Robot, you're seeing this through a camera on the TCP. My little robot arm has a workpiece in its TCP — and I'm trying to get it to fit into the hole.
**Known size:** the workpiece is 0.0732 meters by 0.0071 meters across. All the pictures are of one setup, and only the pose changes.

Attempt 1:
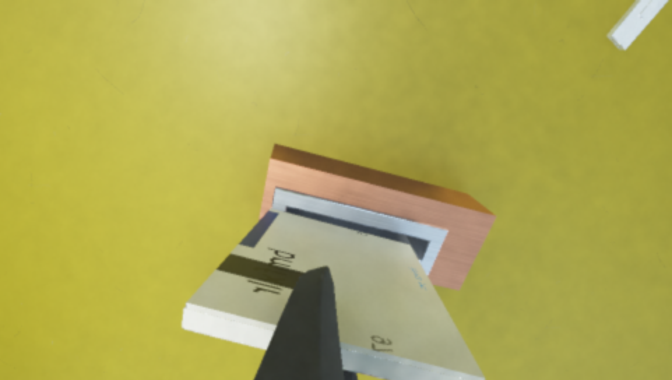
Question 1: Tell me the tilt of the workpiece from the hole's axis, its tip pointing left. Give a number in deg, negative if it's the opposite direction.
-3
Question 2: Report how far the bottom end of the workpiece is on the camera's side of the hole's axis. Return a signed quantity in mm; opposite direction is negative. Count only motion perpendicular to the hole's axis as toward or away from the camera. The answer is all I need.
5.9
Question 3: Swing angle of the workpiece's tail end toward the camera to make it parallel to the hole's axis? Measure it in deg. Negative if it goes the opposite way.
-8

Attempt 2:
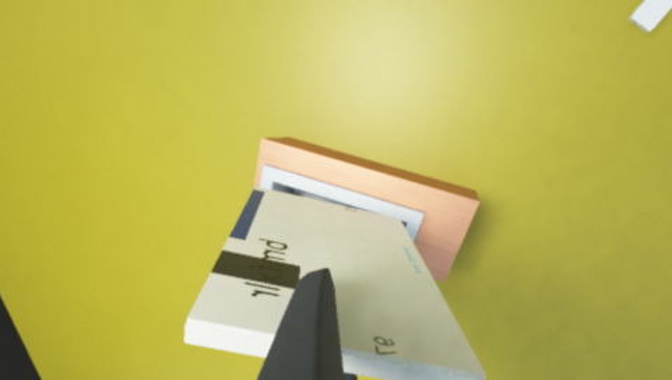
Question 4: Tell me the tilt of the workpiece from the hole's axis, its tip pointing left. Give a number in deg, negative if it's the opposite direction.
17
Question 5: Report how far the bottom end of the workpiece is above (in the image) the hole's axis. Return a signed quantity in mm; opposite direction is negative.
5.6
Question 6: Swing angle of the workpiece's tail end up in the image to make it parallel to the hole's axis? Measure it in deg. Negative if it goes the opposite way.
7

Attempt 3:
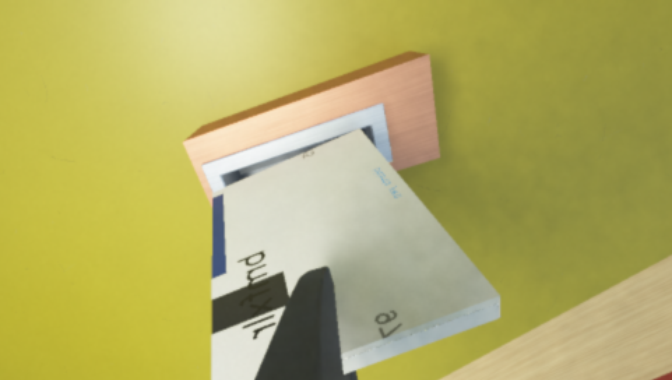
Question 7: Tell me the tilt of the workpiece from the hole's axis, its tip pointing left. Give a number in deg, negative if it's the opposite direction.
10
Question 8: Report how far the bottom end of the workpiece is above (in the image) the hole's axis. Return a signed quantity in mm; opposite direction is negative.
2.0
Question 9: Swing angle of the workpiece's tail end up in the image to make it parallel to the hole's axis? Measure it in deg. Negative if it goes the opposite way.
6

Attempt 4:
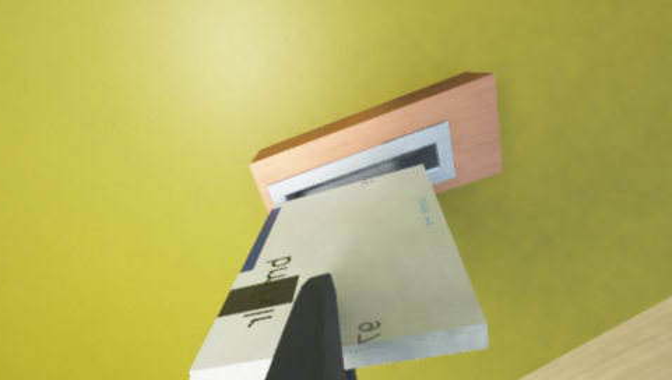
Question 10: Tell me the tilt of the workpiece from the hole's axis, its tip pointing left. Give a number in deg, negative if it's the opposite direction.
-6
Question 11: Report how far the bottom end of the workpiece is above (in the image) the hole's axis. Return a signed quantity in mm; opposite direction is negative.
-1.7
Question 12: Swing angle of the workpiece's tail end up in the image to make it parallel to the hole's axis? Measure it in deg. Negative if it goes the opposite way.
4
